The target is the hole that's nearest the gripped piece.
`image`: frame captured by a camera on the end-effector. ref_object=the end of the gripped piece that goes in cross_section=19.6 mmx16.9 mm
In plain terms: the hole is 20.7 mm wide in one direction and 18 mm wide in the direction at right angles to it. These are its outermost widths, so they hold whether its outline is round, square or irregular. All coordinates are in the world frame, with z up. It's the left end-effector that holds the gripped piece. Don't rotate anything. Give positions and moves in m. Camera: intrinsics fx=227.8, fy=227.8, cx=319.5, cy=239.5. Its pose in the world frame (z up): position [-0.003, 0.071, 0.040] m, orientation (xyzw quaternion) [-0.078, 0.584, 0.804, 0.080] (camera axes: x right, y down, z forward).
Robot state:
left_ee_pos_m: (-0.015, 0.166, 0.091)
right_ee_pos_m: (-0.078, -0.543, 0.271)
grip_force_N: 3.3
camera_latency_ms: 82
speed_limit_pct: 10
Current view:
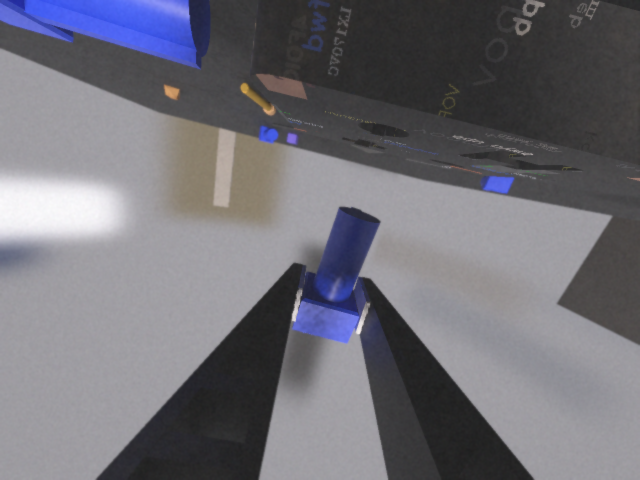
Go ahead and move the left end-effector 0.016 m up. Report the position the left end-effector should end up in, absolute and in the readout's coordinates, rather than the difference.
(-0.015, 0.166, 0.107)
